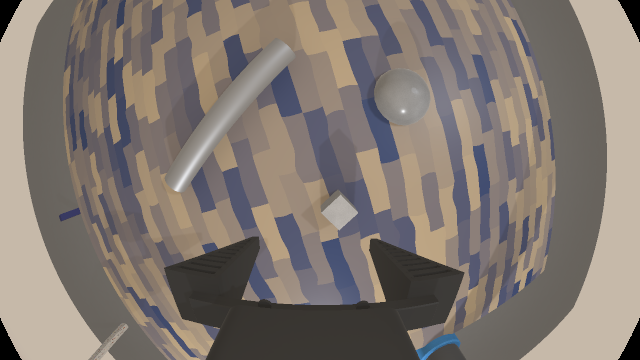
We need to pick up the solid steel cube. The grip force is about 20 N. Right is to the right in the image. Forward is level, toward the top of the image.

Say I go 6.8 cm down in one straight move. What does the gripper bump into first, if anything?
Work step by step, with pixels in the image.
Path of the gripper's tip: (314, 244) to (315, 213)
Height above the table: 11.0 cm to 4.2 cm
Nothing is in the way.
Answer: Nothing
